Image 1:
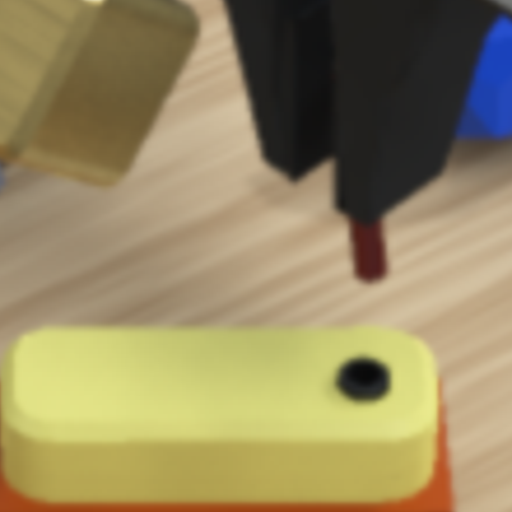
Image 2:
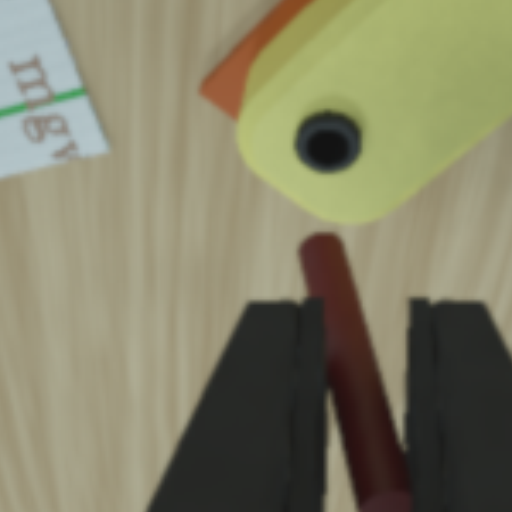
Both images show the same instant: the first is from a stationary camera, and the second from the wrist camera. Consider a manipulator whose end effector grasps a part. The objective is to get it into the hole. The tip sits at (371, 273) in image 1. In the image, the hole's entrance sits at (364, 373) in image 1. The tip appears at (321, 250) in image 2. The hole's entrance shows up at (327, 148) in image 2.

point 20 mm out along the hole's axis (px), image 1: (371, 268)
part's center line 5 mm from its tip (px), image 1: (367, 243)
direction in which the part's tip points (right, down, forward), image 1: [0.13, 0.83, 0.55]
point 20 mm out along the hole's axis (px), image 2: (321, 255)
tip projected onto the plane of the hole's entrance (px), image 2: (327, 148)
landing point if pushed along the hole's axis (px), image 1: (364, 373)

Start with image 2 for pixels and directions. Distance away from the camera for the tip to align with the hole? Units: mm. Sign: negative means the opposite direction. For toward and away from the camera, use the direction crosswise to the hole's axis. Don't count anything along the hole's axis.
0.0

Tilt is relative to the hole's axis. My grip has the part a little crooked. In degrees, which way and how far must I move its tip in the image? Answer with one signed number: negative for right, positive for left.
-11°

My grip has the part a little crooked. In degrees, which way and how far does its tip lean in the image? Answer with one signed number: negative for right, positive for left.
11°

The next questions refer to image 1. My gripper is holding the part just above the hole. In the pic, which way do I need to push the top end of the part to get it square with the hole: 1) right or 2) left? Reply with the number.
1

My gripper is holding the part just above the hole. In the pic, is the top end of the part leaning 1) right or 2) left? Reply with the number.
2
